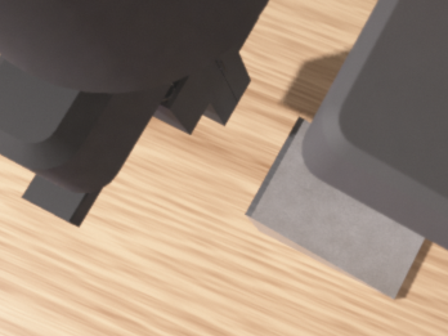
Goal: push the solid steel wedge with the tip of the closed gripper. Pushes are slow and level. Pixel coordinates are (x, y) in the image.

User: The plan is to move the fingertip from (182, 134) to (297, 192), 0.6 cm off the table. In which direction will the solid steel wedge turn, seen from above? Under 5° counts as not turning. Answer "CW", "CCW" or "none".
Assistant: none
